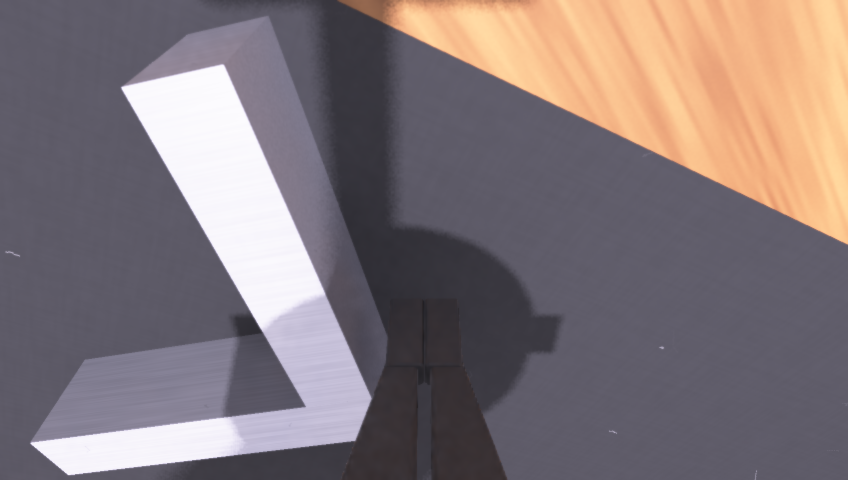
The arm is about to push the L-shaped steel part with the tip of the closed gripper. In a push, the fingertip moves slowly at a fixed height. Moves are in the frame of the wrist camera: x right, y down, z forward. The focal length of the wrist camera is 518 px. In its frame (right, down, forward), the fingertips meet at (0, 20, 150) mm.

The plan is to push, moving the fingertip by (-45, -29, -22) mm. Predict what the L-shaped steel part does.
It slides, and turns counterclockwise by about 20° (seen from above).

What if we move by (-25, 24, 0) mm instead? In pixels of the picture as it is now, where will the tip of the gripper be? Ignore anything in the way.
(336, 392)

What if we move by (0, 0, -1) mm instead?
(424, 308)

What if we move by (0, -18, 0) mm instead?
(424, 244)
